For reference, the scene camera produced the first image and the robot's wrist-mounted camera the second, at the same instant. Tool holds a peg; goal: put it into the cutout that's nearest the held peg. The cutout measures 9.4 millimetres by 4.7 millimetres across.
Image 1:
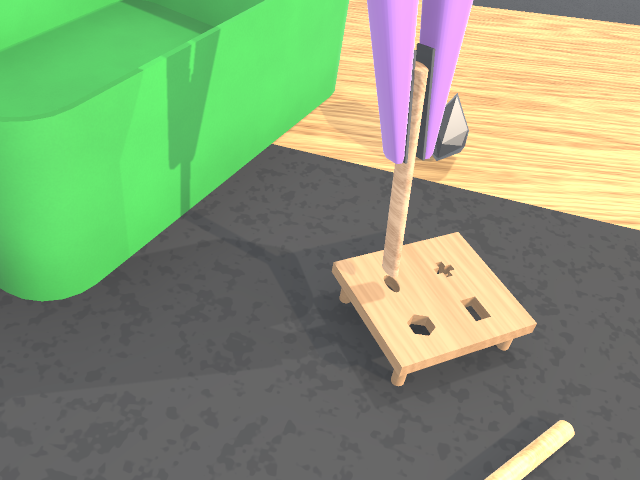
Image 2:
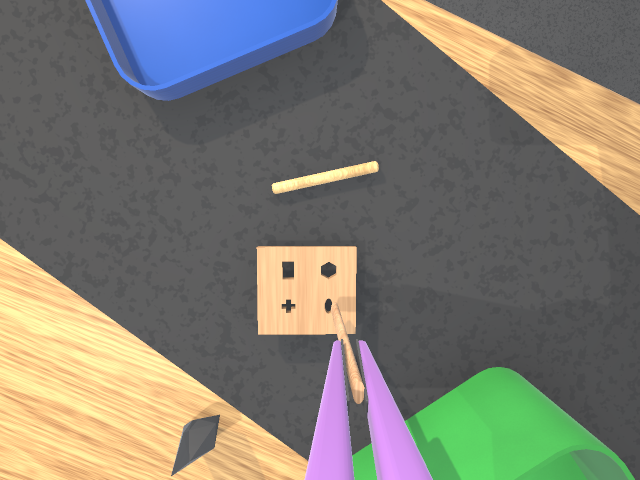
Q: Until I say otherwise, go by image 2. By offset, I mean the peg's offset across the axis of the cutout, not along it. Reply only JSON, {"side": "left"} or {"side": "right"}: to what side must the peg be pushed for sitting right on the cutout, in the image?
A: {"side": "left"}

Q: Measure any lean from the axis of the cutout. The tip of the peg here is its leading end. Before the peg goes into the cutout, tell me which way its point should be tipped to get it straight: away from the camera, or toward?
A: Away

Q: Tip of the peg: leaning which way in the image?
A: Left

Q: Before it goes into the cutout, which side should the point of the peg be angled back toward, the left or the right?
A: It should be angled back toward the right.

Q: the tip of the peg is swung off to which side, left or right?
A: left
